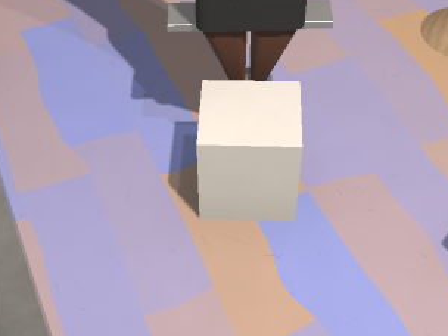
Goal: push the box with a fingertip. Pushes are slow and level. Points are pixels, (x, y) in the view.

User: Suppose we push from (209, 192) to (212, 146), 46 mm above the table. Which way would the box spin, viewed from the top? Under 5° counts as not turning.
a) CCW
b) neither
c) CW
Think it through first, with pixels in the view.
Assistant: In the view, it goes mostly up.
The center of mass is at (248, 151). Projected to the push's height, it's at (249, 139).
The push's line passes left of the center of mass.
Pushing up, left of the center of mass, turns it clockwise.
Answer: c
